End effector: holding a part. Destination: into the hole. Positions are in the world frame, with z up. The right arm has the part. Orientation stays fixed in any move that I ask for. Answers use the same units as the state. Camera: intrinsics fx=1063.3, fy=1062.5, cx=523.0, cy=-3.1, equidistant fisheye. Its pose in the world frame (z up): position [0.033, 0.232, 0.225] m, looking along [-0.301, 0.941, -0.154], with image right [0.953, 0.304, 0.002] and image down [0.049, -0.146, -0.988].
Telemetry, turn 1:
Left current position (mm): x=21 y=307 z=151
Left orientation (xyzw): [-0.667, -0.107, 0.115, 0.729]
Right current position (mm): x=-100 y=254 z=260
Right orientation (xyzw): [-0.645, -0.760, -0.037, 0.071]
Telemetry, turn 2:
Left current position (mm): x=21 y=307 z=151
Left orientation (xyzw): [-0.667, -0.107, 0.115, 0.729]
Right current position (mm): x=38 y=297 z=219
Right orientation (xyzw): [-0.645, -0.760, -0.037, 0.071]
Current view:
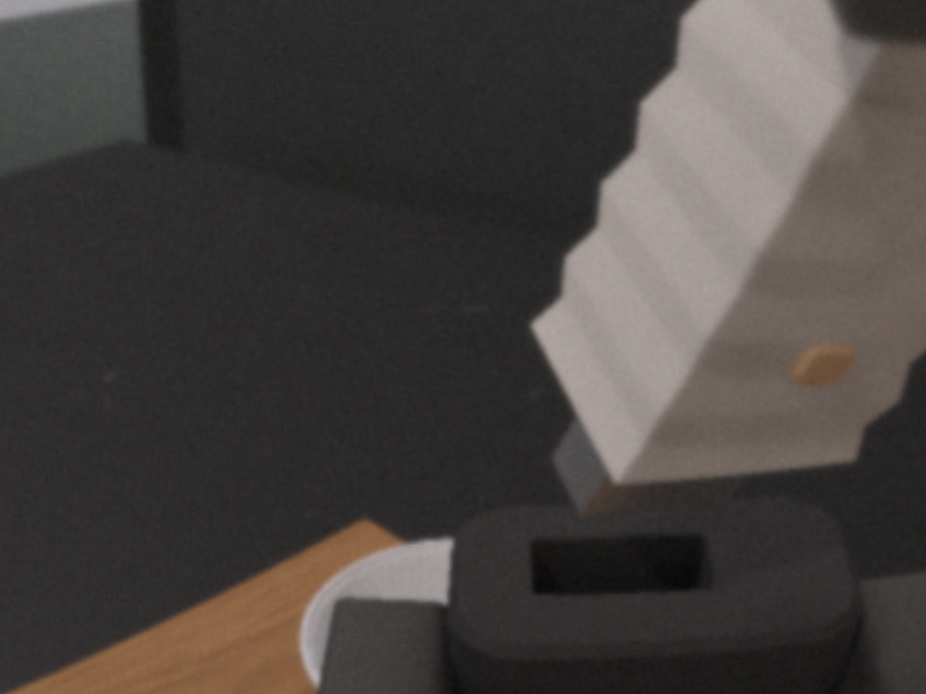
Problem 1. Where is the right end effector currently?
x=38 y=297 z=219
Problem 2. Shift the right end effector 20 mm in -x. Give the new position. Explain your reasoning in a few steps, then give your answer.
Now at x=38 y=297 z=219
Move by x=-20 y=0 z=0
x: 38 - 20 = 18
y: 297 + 0 = 297
z: 219 + 0 = 219
Final answer: x=18 y=297 z=219
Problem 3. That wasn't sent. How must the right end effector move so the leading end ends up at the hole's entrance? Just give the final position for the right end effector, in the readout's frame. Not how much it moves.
x=36 y=301 z=207
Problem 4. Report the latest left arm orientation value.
[-0.667, -0.107, 0.115, 0.729]
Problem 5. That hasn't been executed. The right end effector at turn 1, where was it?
x=-100 y=254 z=260
